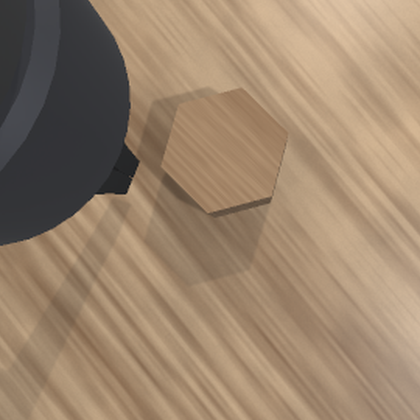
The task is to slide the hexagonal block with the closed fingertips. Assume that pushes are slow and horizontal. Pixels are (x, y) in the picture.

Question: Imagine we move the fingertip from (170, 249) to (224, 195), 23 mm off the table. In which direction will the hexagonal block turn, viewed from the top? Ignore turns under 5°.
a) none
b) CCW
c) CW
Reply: b
